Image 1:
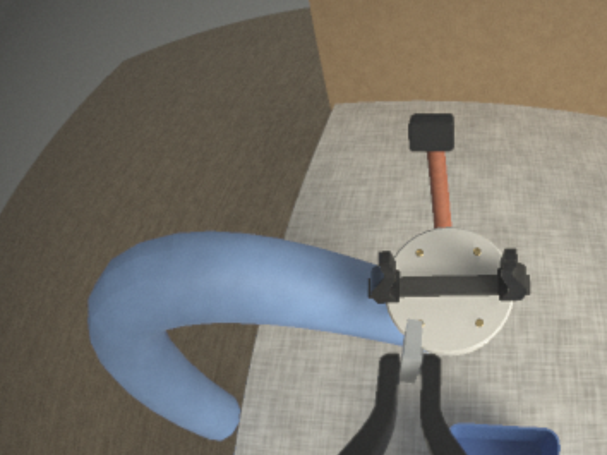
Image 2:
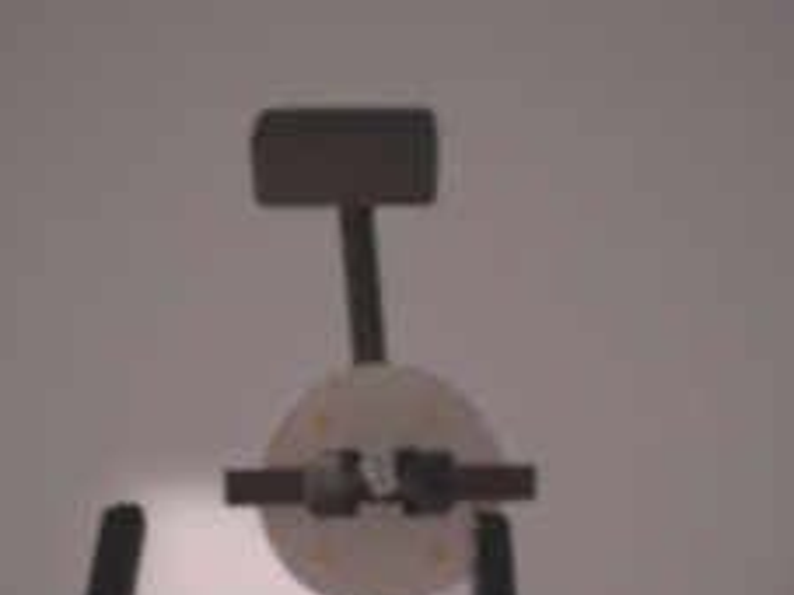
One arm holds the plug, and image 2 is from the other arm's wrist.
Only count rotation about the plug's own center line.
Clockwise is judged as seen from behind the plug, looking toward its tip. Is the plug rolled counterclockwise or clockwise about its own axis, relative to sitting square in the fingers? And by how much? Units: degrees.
12° clockwise
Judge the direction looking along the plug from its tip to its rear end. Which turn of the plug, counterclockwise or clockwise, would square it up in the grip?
clockwise
